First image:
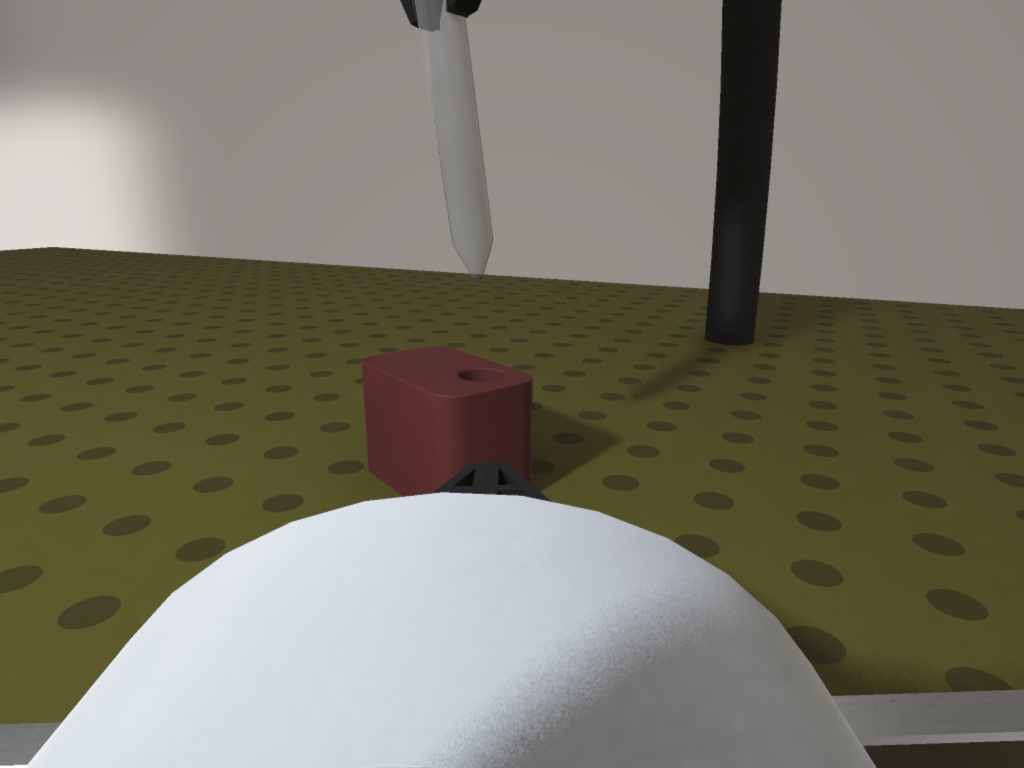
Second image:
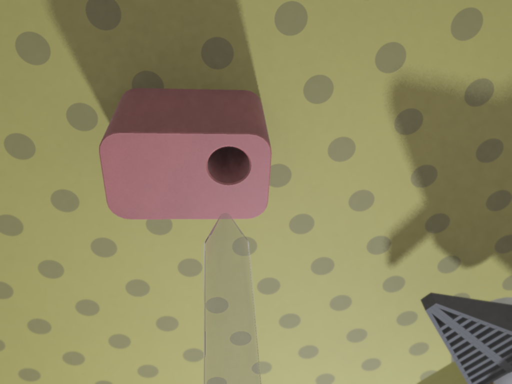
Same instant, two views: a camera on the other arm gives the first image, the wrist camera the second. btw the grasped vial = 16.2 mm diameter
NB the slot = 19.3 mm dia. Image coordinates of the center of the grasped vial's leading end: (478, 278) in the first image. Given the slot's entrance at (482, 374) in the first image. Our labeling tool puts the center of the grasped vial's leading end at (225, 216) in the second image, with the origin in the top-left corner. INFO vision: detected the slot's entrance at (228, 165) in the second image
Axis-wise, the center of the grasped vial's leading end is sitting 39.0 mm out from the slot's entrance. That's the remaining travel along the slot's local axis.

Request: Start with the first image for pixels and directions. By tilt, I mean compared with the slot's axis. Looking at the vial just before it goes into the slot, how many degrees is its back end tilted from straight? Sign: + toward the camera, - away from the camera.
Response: +7°

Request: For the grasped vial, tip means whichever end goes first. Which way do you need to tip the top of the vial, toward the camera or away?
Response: away

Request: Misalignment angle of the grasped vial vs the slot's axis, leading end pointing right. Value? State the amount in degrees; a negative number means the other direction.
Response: 7

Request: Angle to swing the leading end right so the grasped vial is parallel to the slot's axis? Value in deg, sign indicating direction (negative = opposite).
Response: -7

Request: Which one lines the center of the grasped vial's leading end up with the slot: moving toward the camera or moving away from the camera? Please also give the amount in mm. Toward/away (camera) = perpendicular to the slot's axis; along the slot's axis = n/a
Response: toward, 1.8 mm

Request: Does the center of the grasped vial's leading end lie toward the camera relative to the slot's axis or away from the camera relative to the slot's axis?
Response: away
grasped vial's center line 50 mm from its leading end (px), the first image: (459, 144)
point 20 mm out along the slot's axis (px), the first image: (481, 326)
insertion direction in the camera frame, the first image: [0.00, 0.96, 0.29]
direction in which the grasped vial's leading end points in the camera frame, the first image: [0.12, 0.91, 0.40]
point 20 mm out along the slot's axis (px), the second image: (229, 189)
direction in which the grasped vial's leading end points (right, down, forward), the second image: [-0.08, -0.67, 0.73]
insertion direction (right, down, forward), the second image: [-0.07, -0.54, 0.84]
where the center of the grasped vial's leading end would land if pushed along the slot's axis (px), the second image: (223, 165)
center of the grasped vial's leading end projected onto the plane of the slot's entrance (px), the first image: (478, 373)
